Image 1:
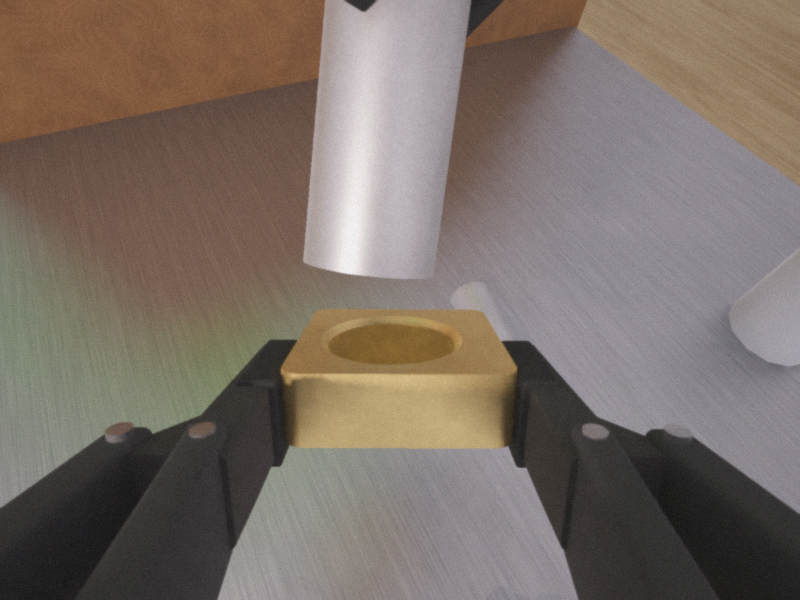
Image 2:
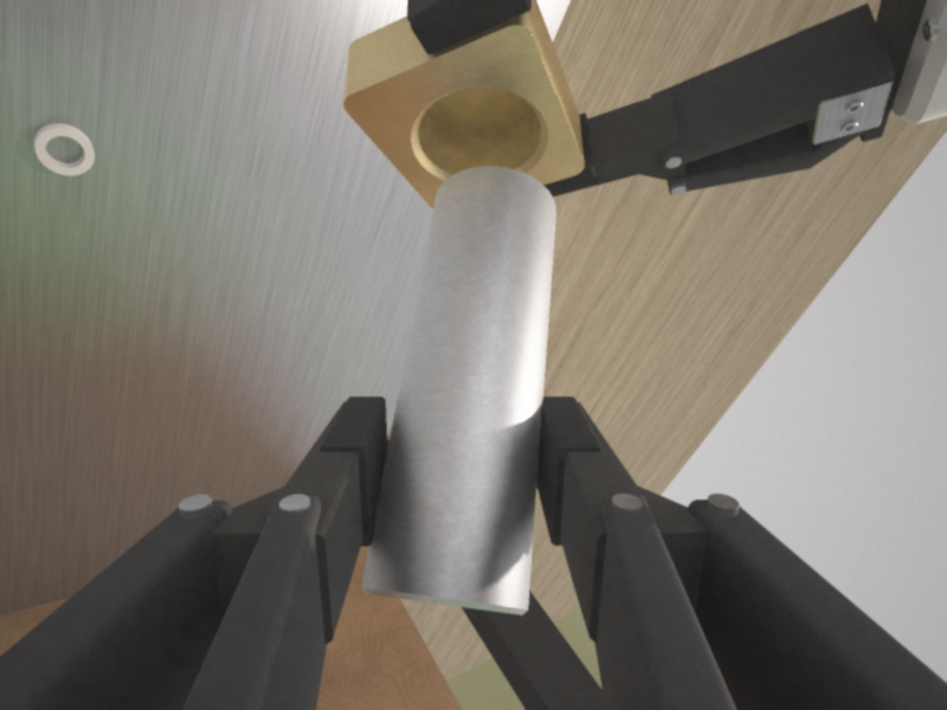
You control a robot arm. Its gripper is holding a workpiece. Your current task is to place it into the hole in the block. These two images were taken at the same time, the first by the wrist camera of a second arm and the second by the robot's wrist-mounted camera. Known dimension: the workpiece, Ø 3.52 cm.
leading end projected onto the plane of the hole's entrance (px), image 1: x=370, y=338
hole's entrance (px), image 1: x=391, y=336
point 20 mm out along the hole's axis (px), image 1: x=391, y=268
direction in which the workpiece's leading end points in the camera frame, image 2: [0.12, -0.90, 0.41]
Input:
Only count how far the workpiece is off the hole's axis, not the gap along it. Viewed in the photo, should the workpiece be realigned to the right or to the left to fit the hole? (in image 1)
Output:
Right
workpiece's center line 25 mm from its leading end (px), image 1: x=379, y=173
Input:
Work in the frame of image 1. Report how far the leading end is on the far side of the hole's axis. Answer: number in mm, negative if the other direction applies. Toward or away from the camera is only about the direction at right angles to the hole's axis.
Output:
-1
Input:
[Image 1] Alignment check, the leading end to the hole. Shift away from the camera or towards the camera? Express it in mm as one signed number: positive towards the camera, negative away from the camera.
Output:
-1
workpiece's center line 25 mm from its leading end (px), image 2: x=485, y=283
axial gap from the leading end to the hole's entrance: 21 mm
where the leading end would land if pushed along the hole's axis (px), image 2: x=493, y=154
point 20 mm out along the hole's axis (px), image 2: x=480, y=199
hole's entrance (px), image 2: x=479, y=143
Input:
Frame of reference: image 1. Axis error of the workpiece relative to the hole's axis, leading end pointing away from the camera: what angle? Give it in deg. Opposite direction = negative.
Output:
-5
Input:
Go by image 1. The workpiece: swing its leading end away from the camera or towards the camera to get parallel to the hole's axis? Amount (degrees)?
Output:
5° away
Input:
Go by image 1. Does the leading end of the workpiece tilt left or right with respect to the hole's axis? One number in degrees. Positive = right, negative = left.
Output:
-7
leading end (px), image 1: x=369, y=267
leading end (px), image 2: x=495, y=211
